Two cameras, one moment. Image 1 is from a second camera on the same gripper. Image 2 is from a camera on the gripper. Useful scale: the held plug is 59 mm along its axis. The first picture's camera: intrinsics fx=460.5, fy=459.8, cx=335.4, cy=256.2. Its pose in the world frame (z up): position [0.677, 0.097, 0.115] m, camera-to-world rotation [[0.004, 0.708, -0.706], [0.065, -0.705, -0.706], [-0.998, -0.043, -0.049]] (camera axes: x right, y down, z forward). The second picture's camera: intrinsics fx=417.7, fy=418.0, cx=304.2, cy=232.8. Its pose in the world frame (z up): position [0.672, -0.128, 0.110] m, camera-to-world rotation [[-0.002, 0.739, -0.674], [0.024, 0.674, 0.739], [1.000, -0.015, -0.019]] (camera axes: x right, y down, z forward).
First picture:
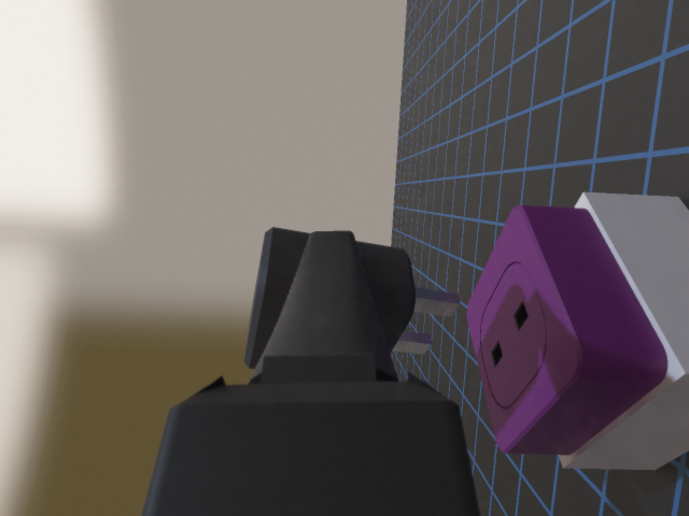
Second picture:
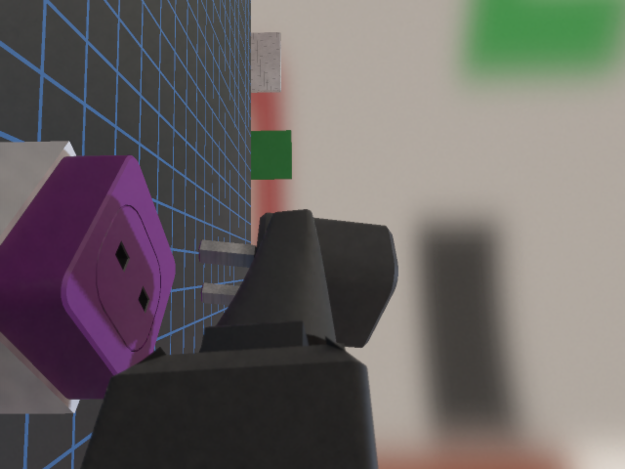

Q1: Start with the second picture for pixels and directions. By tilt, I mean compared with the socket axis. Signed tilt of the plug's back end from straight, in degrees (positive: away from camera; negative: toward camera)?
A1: +8°
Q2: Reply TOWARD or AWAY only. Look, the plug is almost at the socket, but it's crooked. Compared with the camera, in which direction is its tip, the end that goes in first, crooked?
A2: TOWARD
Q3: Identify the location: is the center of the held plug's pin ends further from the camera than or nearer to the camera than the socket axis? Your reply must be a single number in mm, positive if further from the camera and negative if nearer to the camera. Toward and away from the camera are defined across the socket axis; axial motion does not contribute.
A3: +2.0
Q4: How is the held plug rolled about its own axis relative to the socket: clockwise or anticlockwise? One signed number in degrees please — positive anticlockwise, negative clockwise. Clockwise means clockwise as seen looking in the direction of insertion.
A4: +1
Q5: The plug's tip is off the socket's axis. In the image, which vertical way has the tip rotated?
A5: Up
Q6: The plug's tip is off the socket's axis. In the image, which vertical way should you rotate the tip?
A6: Down
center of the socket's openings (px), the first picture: [507, 336]
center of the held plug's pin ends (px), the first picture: [441, 326]
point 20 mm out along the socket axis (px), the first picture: [445, 333]
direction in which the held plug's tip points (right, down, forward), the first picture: [0.97, 0.16, 0.17]
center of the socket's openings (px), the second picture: [134, 279]
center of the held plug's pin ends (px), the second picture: [200, 273]
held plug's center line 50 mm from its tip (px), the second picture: [350, 287]
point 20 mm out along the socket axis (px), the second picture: [195, 278]
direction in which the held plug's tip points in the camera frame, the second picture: [-0.99, -0.11, -0.10]
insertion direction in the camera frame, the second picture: [-1.00, 0.01, 0.02]
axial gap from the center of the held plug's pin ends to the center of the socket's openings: 21.0 mm
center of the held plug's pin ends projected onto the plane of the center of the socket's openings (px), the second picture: [136, 274]
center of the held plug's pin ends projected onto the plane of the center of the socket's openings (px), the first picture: [506, 328]
